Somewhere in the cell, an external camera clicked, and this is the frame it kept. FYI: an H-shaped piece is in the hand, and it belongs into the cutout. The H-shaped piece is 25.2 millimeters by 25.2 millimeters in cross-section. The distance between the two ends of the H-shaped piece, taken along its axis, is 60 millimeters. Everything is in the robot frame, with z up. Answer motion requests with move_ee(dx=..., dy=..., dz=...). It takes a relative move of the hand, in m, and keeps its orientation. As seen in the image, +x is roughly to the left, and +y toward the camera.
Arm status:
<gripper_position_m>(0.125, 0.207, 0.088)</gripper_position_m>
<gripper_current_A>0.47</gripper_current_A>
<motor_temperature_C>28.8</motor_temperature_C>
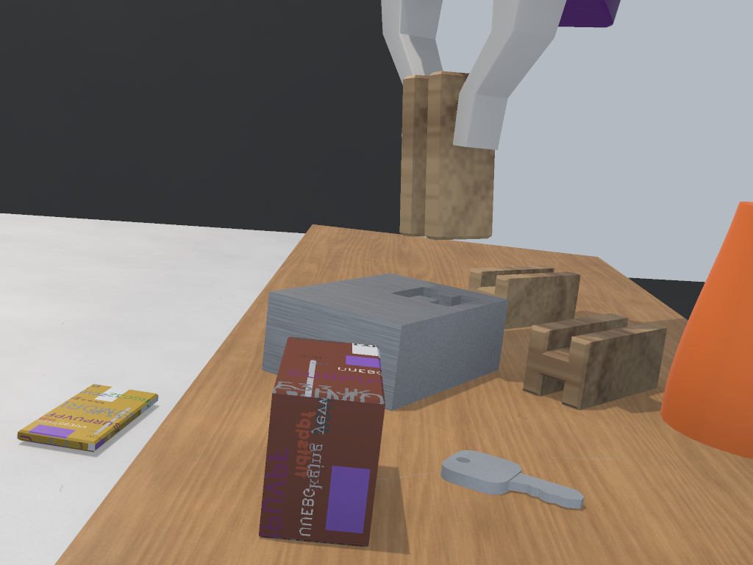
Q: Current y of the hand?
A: 0.207 m
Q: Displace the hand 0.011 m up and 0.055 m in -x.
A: move_ee(dx=-0.055, dy=0.000, dz=0.011)
